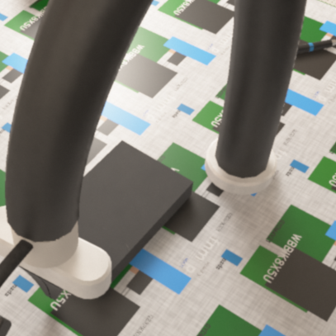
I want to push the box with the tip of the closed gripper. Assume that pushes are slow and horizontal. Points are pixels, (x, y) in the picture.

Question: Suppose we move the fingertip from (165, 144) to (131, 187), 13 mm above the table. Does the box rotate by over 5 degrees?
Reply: No.
